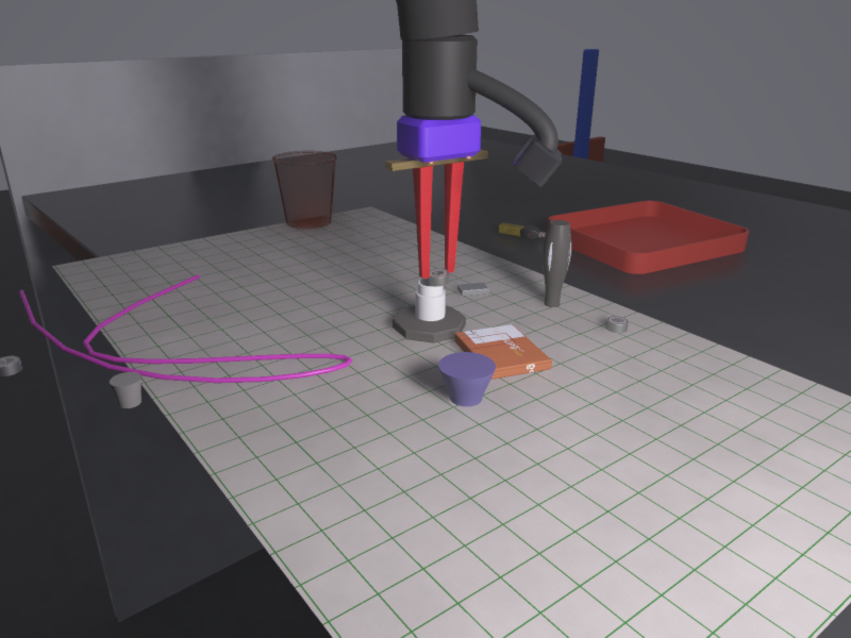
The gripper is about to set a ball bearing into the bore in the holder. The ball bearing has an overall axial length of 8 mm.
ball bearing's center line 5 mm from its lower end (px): [438, 276]
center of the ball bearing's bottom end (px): [438, 281]
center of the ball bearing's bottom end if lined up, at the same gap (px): [430, 279]
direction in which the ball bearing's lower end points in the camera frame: [0.07, 0.86, 0.51]

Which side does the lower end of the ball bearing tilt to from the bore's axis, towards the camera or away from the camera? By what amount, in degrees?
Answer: away, 6°
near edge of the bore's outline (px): [430, 286]

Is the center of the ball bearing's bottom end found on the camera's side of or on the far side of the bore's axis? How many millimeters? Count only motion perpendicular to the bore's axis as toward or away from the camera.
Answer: Can't tell exactly from this view: probably between 12.0 mm to the camera's side and 1.0 mm to the camera's side. A closer look or another angle would help.

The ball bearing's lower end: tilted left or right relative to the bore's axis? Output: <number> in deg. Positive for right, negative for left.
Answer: 4
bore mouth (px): [430, 282]
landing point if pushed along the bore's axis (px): [438, 284]
